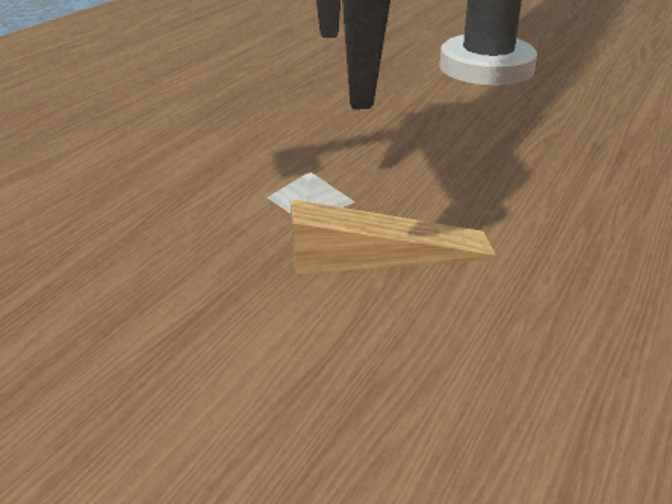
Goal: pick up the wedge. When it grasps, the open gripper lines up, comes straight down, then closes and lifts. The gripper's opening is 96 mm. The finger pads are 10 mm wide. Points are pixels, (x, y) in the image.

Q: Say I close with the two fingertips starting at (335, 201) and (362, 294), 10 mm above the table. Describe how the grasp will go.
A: It's held firmly, and lifts cleanly.
